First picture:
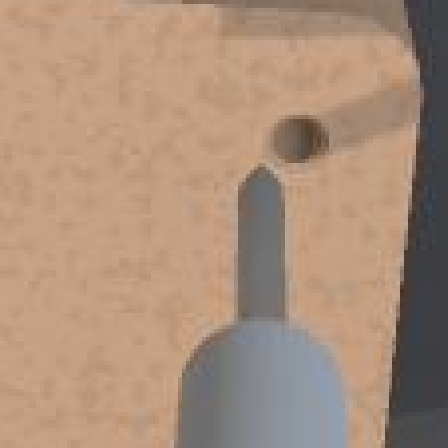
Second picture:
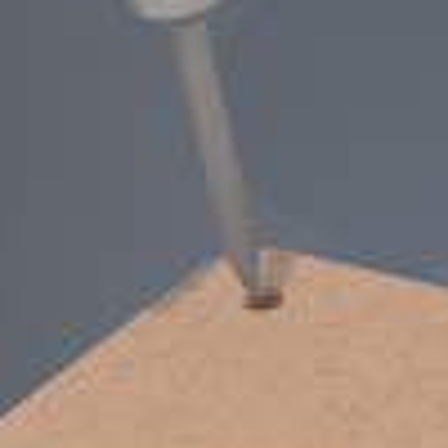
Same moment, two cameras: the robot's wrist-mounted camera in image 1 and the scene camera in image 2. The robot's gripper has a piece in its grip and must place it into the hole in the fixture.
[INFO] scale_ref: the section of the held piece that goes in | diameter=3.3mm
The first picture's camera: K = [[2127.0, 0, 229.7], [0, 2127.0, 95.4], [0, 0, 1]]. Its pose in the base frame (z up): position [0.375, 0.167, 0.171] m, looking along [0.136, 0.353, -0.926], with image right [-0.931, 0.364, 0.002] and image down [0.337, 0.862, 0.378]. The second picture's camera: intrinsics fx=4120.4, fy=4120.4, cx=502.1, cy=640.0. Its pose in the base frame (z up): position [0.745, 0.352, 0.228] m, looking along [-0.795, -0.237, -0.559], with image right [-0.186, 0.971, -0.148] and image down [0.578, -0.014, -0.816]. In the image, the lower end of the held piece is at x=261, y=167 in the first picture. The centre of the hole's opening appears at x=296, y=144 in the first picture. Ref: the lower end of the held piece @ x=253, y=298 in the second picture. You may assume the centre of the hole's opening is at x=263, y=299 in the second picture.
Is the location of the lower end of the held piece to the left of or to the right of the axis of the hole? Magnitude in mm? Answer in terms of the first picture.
Left, 2.8 mm
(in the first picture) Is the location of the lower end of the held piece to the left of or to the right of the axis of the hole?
Left
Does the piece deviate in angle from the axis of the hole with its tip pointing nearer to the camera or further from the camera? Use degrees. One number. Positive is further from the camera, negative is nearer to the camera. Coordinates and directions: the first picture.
1
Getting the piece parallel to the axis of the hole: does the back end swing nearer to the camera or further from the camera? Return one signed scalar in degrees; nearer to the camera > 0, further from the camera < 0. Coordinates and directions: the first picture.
-1
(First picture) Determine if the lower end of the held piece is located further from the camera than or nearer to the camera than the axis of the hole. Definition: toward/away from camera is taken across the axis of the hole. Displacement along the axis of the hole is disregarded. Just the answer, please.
Further
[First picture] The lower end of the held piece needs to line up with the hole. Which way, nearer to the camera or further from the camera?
Nearer
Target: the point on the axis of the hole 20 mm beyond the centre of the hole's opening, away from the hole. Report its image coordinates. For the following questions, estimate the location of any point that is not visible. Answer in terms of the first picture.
x=305, y=264
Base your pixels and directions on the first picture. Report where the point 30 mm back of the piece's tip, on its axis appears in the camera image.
x=261, y=358
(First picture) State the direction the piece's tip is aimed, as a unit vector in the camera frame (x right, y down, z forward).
[0.01, -0.36, 0.93]
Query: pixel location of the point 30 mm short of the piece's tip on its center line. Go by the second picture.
x=190, y=34
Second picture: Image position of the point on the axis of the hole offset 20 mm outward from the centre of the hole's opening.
x=227, y=126
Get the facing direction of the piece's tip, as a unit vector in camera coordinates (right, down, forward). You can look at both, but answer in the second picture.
[0.17, 0.81, 0.56]
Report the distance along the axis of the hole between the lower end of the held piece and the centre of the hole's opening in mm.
1.8 mm
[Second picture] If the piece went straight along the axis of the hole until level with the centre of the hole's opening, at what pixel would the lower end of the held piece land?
x=256, y=314
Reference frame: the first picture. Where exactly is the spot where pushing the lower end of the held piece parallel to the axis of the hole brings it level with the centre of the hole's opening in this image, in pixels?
x=260, y=157
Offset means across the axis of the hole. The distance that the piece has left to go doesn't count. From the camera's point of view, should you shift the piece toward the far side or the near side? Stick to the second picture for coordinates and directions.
The far side
